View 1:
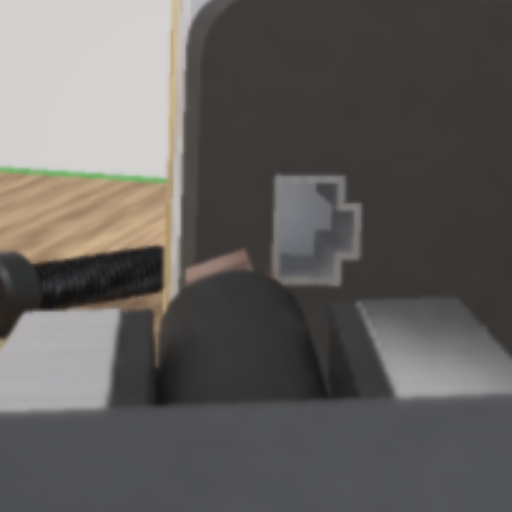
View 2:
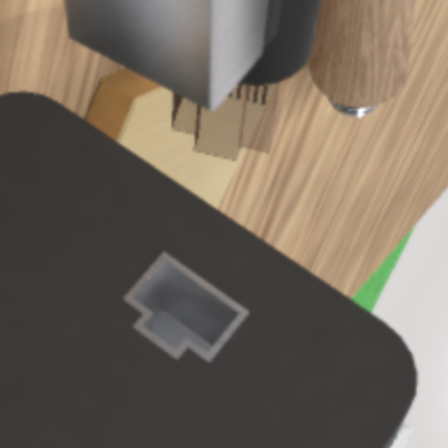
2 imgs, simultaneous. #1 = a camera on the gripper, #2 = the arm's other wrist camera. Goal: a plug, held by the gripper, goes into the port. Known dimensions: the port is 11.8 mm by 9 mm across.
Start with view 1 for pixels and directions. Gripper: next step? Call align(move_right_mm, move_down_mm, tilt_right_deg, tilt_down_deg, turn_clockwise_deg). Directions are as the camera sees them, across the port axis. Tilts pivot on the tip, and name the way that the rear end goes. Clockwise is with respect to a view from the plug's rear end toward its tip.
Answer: align(12.0, -3.7, 4, -3, 21)
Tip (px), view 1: (233, 308)
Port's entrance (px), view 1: (308, 230)
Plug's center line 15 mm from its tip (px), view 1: (238, 352)
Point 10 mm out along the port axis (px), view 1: (322, 246)
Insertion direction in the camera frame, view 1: [-0.09, -0.14, 0.99]
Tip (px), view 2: (226, 121)
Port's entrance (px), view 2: (185, 305)
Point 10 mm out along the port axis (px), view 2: (189, 270)
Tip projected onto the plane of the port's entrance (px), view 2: (215, 223)
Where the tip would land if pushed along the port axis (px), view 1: (210, 261)
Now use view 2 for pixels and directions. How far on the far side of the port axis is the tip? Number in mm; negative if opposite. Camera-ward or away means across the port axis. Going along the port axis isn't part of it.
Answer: 12
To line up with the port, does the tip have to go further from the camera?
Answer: No
